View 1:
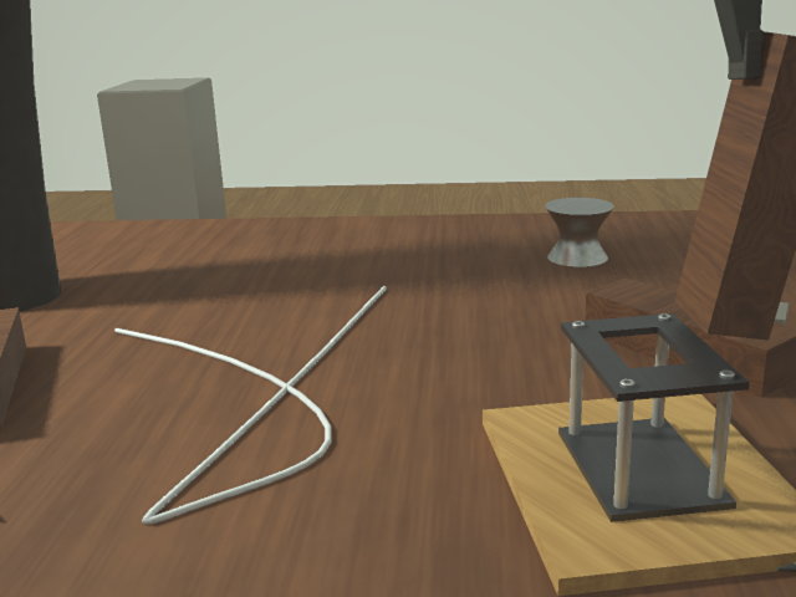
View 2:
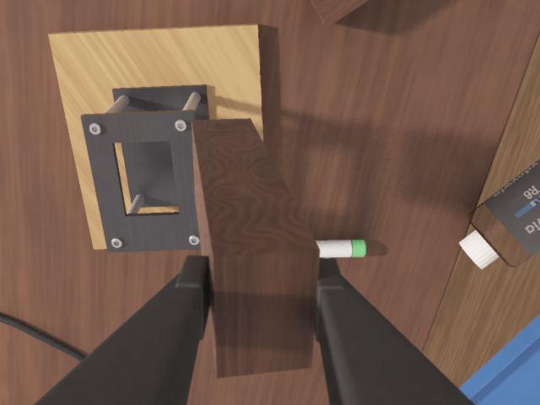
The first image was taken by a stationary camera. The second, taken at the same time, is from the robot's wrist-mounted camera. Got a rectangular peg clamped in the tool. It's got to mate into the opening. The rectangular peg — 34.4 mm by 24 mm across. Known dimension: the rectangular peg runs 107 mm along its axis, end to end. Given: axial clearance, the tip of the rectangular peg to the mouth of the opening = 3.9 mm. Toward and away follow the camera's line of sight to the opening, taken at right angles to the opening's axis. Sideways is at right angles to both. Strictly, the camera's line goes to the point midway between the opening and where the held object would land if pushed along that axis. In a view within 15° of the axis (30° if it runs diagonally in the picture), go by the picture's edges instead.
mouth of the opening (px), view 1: (644, 346)
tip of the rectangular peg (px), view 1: (719, 320)
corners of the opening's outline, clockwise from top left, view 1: (597, 331), (657, 326), (695, 362), (629, 368)
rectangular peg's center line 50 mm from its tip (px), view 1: (754, 195)
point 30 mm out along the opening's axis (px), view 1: (649, 271)
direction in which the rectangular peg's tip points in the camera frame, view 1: [-0.13, 0.93, 0.33]
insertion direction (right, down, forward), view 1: [0.04, 0.94, 0.35]
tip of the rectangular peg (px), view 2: (222, 158)
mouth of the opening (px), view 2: (146, 180)
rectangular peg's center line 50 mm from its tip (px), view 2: (236, 210)
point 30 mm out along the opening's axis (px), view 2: (130, 210)
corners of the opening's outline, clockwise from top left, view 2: (112, 143), (169, 141), (179, 214), (125, 216)
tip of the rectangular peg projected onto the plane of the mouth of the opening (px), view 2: (222, 155)
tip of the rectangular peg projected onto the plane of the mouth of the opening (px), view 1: (718, 329)
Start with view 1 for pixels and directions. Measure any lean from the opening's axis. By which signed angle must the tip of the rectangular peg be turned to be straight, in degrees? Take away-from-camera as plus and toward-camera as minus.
+4°
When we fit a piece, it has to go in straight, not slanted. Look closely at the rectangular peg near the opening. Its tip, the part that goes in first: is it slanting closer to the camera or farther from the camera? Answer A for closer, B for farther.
A
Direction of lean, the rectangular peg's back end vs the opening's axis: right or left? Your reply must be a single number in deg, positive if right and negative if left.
+9
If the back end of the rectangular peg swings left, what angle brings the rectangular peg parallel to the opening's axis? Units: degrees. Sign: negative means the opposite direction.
+9
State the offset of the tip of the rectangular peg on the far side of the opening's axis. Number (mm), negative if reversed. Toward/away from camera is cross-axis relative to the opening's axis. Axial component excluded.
+23
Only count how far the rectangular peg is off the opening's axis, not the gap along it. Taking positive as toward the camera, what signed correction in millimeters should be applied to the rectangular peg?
+23 mm
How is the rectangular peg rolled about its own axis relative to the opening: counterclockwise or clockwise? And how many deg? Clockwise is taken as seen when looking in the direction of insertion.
clockwise, 3°
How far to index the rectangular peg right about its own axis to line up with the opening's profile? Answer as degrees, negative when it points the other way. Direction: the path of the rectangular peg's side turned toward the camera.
+3
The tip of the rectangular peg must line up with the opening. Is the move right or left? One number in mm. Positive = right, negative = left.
-27
